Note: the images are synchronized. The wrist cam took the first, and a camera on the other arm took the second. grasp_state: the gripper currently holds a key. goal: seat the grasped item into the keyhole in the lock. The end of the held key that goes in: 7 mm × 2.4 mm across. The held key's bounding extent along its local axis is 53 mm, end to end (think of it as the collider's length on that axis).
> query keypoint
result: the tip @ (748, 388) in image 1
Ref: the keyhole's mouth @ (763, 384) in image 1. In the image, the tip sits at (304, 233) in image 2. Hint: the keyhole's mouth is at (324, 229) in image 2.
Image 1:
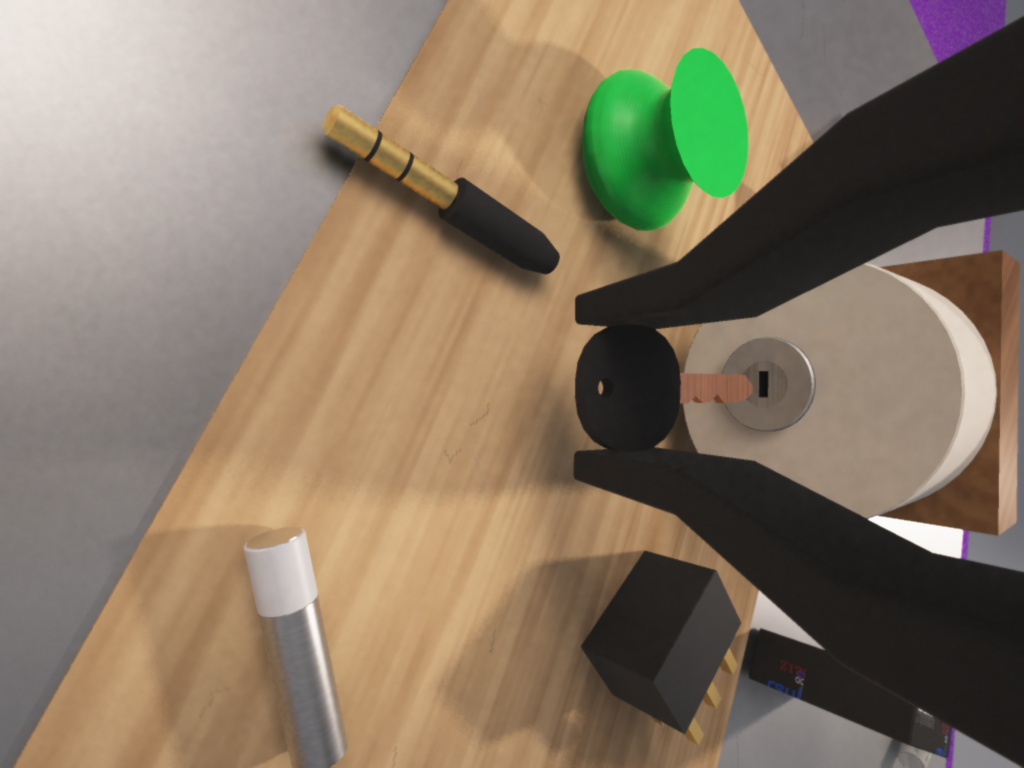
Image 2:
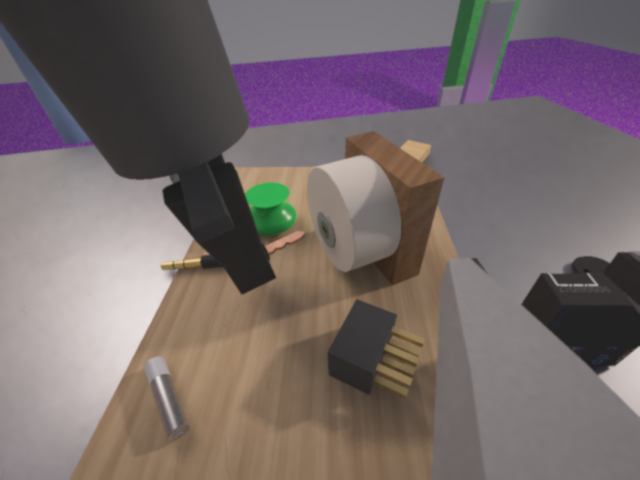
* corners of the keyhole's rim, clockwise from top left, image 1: (759, 371), (768, 371), (768, 397), (758, 397)
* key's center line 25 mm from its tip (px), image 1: (677, 388)
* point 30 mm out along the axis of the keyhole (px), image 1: (703, 383)
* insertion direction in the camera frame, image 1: [0.77, 0.00, 0.64]
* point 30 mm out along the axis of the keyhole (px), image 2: (283, 243)
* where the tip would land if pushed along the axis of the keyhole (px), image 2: (325, 226)
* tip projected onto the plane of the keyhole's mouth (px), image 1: (777, 389)
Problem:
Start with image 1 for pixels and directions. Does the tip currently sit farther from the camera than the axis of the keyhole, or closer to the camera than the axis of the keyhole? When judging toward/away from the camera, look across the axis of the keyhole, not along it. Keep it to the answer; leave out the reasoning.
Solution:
closer
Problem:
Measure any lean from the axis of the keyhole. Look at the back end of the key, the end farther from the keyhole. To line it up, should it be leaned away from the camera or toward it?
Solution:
Toward it
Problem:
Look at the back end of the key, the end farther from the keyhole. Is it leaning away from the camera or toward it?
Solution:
Away
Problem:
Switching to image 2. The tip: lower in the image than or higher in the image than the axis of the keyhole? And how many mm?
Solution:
2 mm higher
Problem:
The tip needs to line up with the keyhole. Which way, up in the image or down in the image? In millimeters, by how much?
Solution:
2 mm down
